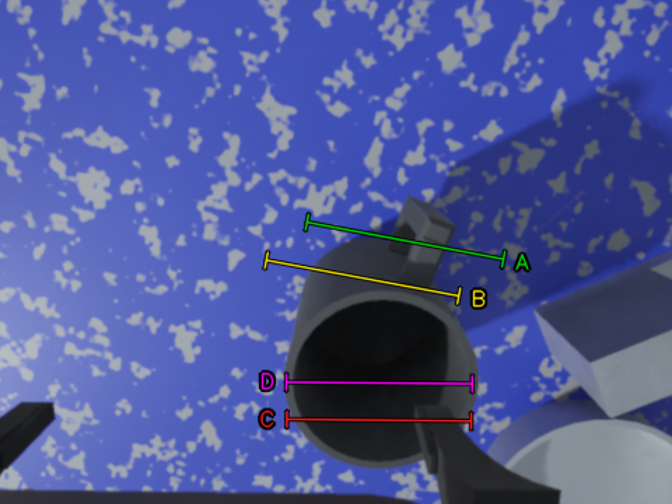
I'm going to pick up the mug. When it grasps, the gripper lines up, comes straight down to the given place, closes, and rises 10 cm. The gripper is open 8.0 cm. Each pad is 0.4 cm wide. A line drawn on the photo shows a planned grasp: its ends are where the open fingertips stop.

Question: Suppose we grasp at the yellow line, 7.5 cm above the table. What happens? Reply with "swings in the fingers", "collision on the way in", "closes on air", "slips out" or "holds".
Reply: holds
